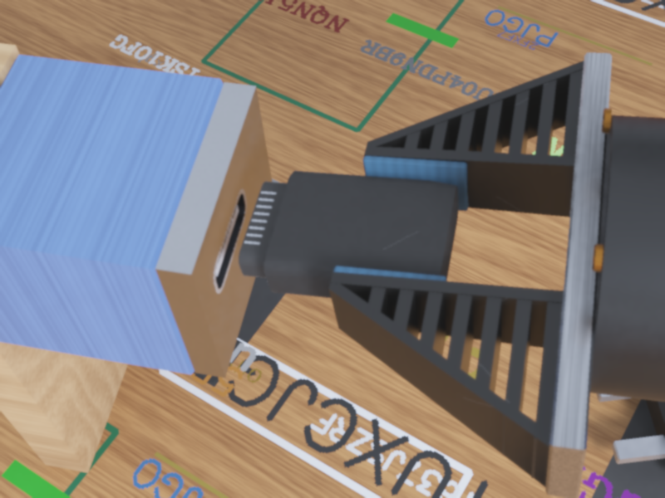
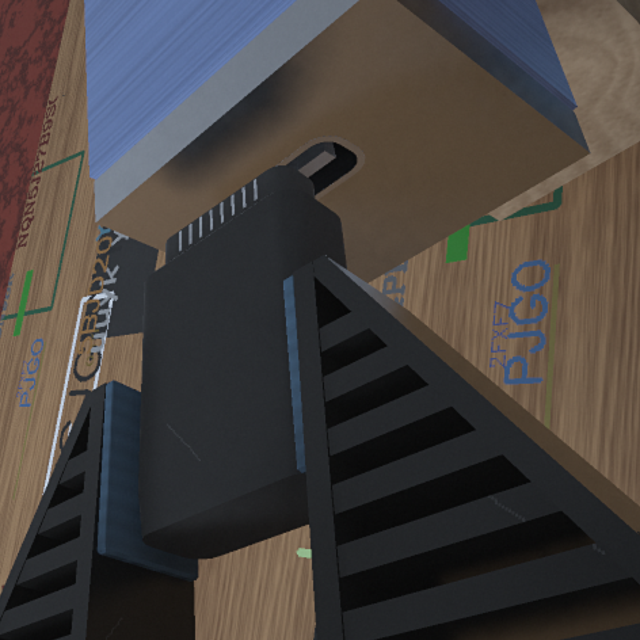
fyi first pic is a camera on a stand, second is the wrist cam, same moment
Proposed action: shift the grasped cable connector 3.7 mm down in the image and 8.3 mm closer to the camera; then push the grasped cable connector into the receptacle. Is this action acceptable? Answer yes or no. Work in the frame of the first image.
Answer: No. That move goes the wrong way. Swing the grasped cable connector's tail end 3.1° down in the image and 4.7° farther from the camera, pivoting on its leading end. Turn it 2.5° counterclockwise, as seen from its tail end. Move the grasped cable connector 3.7 mm down in the image and 8.3 mm farther from the camera. Then guide it straight in.
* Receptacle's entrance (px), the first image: [230, 240]
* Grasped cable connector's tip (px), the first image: [254, 227]
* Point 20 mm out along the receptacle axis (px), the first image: [313, 252]
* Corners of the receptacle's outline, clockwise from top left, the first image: [241, 188], [246, 209], [219, 294], [213, 274]
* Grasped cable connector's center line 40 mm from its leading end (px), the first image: [431, 243]
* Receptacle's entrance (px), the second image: [282, 193]
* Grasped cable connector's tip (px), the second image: [236, 216]
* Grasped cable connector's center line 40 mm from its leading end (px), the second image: [248, 487]
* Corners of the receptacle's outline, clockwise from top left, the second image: [204, 225], [325, 135], [366, 159], [245, 243]
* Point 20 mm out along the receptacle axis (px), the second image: [301, 310]
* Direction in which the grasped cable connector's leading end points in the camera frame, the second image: [0.00, -0.83, 0.56]
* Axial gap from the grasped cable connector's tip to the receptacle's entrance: 7.2 mm
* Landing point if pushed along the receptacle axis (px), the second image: [231, 175]
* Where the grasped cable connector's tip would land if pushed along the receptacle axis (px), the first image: [223, 223]
